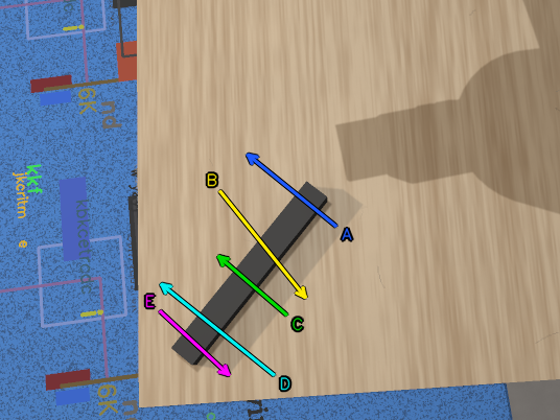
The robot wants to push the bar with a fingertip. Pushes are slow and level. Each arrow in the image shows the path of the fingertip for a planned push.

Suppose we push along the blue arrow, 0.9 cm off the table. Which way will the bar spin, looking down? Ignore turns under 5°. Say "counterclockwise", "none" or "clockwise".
counterclockwise

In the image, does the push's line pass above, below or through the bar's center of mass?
Above it

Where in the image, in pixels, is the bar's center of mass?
(252, 272)

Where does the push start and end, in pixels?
From (335, 225) to (248, 154)
